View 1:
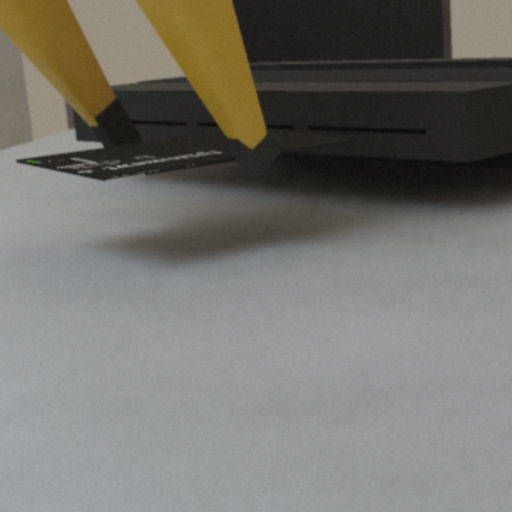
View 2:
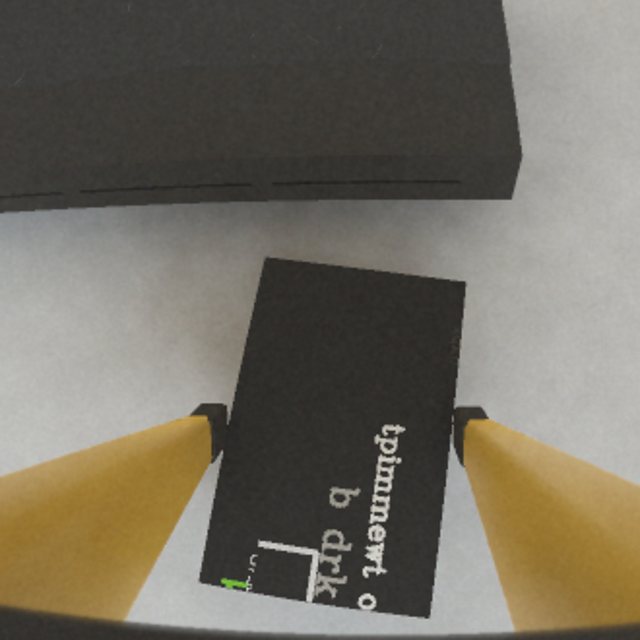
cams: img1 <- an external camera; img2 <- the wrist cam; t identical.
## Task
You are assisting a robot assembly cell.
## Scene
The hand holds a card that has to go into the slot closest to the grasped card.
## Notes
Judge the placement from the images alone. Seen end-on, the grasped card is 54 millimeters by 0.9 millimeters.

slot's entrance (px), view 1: [364, 129]
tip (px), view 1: [302, 134]
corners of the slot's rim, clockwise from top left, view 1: [308, 125], [424, 129], [424, 134], [308, 130]
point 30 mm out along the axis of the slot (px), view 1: [301, 140]
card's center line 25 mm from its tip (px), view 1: [238, 143]
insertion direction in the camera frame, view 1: [0.68, -0.25, 0.69]
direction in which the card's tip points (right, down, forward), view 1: [0.77, -0.23, 0.60]
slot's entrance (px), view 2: [366, 182]
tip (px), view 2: [364, 269]
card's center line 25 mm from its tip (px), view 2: [350, 357]
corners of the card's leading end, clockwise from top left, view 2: [270, 257], [461, 280], [460, 282], [270, 258]
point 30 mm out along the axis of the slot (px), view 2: [364, 274]
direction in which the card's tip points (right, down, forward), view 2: [0.13, -0.91, 0.40]
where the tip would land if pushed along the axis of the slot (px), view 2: [366, 178]
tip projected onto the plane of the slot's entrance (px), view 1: [364, 123]
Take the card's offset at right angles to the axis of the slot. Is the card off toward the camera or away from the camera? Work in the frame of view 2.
toward the camera
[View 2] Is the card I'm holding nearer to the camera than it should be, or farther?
It's nearer than it should be.
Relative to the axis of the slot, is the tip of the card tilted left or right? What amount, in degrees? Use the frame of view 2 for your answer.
7° right
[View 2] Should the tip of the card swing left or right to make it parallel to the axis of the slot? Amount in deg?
7° left
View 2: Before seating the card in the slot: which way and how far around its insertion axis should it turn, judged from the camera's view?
counterclockwise 2°
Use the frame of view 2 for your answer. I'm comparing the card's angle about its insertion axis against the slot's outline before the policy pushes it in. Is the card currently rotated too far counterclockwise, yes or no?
No.
